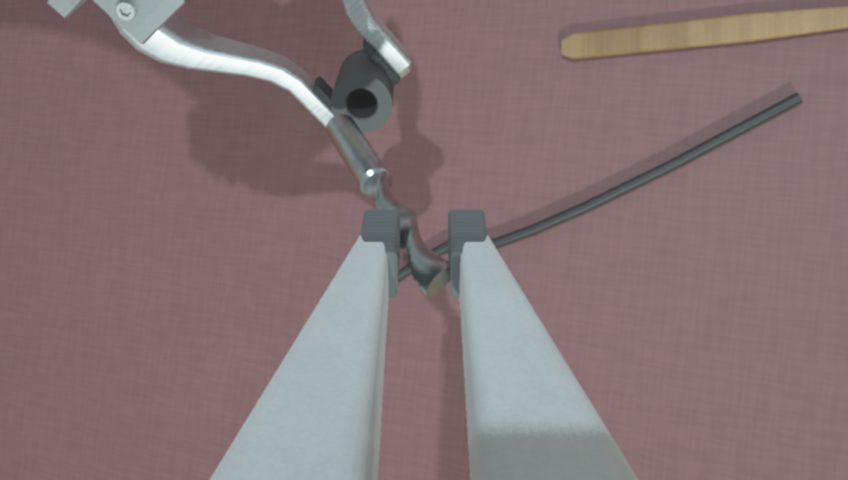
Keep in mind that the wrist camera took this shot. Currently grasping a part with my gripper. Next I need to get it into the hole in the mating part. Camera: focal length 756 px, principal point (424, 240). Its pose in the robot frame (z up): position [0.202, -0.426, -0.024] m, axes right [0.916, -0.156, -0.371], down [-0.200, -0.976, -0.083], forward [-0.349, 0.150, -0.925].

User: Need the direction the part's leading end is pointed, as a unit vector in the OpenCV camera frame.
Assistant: [-0.36, -0.54, 0.76]

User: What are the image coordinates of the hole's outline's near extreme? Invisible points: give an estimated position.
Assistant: (364, 89)

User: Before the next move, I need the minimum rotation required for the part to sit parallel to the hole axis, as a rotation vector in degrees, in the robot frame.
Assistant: [-12, -15, -10]

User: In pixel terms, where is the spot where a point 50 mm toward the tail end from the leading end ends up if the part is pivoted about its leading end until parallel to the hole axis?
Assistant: (316, 219)

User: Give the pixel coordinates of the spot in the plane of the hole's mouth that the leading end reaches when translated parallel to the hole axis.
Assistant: (344, 109)

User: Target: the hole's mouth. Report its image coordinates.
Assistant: (361, 104)

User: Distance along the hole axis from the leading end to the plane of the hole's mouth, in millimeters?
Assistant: 12.1 mm

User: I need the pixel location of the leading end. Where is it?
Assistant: (339, 126)

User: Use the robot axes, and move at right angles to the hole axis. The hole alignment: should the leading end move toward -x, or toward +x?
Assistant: +x

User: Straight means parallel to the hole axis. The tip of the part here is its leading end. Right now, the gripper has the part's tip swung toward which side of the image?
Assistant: Left

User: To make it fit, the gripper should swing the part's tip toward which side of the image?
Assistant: Right

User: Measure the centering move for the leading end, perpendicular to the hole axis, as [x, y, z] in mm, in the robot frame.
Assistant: [5.0, 0.5, -0.9]

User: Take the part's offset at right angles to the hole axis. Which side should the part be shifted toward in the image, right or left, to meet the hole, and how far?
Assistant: Right, 4.3 mm

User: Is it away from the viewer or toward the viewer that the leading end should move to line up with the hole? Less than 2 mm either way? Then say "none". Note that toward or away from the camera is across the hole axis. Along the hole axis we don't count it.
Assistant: Toward

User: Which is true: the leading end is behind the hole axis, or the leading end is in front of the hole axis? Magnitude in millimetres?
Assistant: Behind, 2.8 mm

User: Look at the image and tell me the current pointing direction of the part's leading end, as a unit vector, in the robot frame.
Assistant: [-0.48, 0.70, -0.53]

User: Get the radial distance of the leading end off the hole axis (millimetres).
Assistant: 5.1 mm
